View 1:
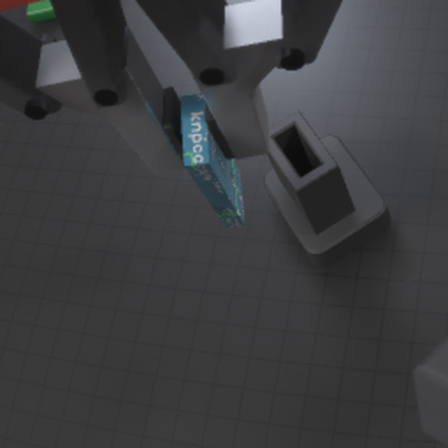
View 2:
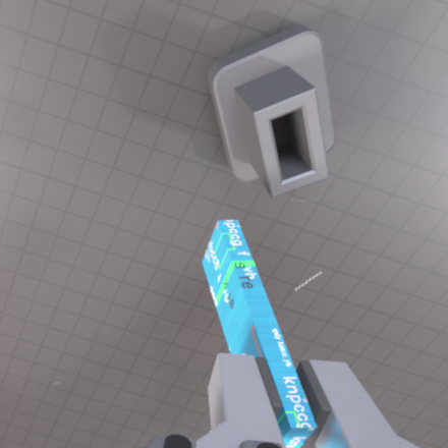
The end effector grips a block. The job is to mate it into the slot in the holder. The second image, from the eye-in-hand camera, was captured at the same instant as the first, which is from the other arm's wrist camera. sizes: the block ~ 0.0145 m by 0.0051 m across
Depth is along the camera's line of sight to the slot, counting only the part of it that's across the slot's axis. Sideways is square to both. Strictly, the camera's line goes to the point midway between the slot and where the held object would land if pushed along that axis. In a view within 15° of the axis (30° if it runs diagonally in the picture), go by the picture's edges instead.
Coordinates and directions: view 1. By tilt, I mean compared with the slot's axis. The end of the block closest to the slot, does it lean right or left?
It leans left.

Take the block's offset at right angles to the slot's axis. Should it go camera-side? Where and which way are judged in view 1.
No.

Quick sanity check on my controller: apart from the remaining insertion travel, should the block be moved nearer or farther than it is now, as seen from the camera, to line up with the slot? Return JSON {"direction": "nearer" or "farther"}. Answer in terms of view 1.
{"direction": "farther"}

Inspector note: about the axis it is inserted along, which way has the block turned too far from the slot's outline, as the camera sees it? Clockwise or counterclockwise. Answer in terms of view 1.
clockwise

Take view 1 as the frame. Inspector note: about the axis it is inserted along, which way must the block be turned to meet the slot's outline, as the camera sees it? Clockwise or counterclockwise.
counterclockwise

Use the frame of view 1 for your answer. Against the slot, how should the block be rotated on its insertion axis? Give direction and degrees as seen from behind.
Anticlockwise 26°

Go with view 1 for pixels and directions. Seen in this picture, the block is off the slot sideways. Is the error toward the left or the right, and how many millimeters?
Toward the left, 22 mm

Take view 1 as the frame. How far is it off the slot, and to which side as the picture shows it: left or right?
22 mm to the left

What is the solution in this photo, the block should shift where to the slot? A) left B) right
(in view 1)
B

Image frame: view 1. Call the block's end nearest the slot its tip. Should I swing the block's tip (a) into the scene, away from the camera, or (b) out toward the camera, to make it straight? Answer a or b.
b
